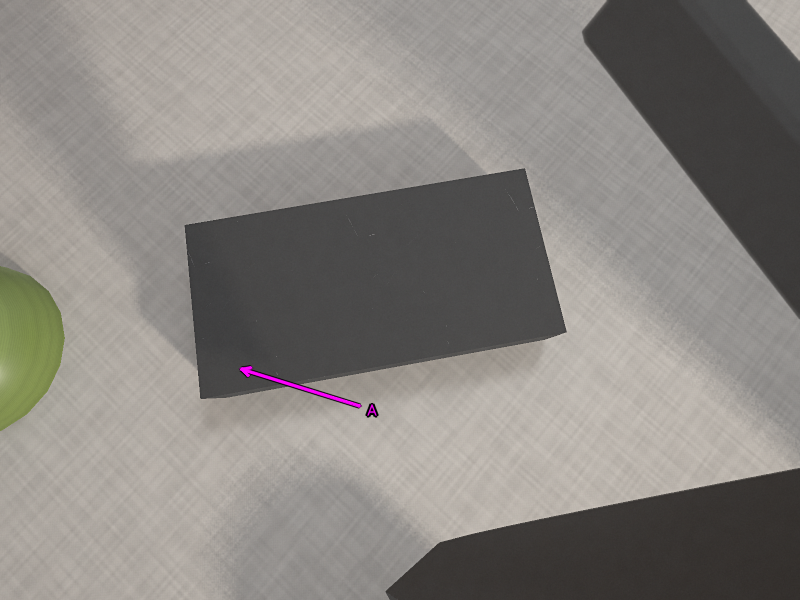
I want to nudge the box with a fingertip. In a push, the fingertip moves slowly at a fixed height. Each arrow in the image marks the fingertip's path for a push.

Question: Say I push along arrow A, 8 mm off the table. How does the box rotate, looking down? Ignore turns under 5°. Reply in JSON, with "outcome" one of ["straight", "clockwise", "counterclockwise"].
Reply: {"outcome": "clockwise"}
